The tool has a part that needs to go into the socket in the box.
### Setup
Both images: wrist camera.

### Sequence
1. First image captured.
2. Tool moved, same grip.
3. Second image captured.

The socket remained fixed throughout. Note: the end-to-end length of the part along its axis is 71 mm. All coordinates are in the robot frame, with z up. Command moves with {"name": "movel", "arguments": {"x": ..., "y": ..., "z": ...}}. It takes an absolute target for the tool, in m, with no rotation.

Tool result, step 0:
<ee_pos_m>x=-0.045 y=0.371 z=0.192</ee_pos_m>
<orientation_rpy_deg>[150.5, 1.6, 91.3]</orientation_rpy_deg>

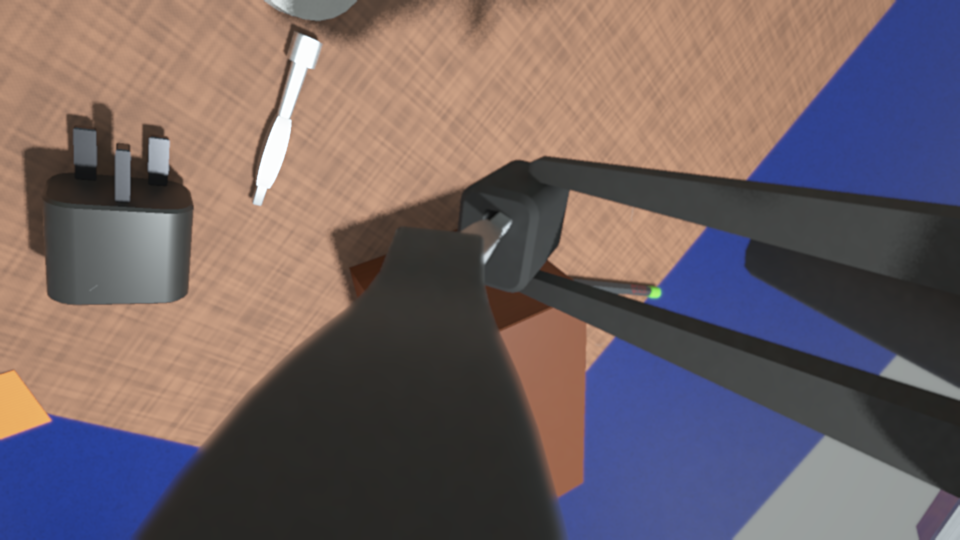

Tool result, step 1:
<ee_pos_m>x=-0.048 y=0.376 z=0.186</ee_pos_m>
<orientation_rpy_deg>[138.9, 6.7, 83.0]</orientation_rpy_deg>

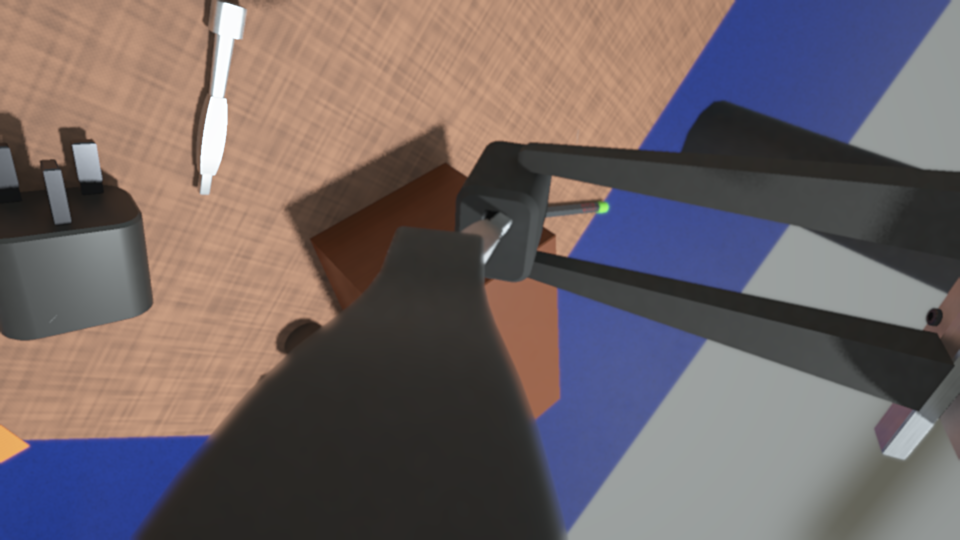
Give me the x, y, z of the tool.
x=-0.048 y=0.376 z=0.186
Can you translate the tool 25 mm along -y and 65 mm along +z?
{"name": "movel", "arguments": {"x": -0.048, "y": 0.351, "z": 0.251}}
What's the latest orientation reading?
[138.9, 6.7, 83.0]
